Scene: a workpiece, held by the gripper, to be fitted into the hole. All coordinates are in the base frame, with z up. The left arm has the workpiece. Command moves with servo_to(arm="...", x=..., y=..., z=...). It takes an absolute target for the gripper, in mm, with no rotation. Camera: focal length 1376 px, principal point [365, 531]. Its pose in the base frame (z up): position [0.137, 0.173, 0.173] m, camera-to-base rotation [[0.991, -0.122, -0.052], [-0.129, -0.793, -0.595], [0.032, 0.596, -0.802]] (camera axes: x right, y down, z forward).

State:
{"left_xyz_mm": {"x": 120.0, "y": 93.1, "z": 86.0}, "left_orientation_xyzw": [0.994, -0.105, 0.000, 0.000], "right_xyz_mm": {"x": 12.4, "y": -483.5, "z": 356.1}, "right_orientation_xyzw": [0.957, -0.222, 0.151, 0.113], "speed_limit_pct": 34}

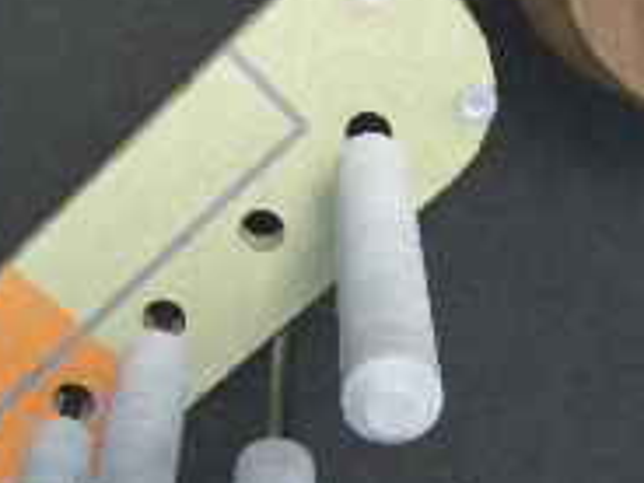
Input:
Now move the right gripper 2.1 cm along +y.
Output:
servo_to(arm="right", x=12.4, y=-462.5, z=356.1)
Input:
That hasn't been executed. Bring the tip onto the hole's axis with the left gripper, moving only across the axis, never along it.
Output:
servo_to(arm="left", x=118.5, y=102.8, z=86.0)
